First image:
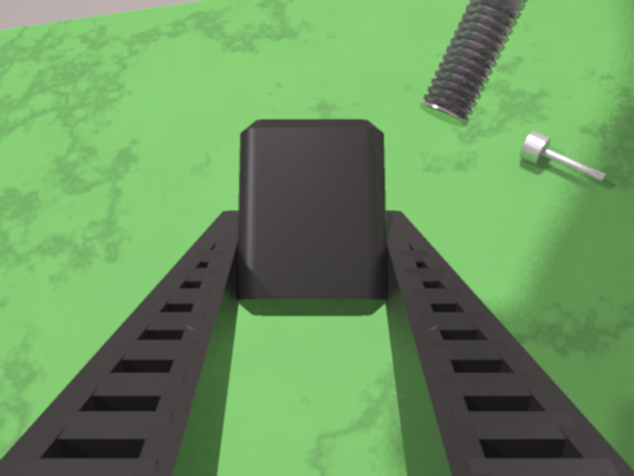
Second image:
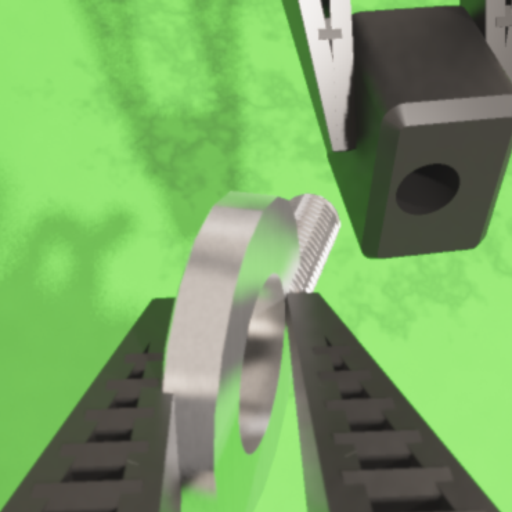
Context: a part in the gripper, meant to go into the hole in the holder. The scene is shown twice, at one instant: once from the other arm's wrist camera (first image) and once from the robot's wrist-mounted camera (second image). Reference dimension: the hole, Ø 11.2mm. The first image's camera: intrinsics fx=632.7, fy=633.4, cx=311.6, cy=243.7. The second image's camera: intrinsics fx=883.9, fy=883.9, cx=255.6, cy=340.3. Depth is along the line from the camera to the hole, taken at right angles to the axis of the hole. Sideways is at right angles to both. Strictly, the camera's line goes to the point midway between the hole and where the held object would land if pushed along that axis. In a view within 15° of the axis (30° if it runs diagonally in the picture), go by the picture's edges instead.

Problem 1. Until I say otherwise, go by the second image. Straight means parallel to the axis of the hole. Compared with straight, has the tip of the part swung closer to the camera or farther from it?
farther
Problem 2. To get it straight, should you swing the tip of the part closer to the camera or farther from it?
closer
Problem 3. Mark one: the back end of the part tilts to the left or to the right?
left
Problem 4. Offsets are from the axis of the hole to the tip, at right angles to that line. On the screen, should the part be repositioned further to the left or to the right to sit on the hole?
It should be repositioned further to the right.
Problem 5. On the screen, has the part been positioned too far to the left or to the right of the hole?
It has been positioned too far to the left.
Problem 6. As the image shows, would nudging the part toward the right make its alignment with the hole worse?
No
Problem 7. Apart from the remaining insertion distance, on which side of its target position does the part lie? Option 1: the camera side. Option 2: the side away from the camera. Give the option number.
1
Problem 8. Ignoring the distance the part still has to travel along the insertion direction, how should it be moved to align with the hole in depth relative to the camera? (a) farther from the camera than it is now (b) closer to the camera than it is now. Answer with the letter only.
a
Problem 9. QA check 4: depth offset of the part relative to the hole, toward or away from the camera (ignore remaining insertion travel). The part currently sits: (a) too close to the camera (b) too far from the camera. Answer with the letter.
a
